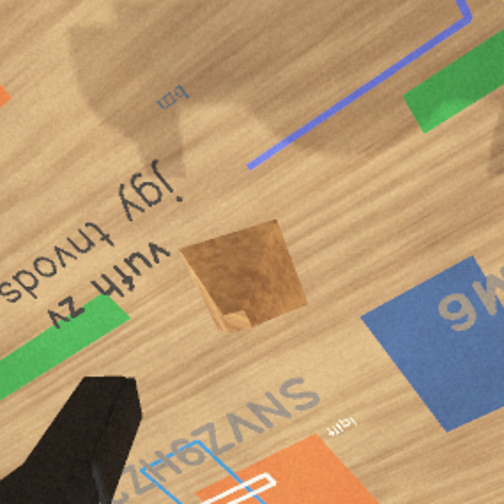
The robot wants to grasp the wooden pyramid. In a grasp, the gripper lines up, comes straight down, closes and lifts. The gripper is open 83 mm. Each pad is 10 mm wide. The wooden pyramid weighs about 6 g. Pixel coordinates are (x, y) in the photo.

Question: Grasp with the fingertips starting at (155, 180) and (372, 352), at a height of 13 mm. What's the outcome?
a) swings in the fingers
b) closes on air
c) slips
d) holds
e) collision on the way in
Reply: c
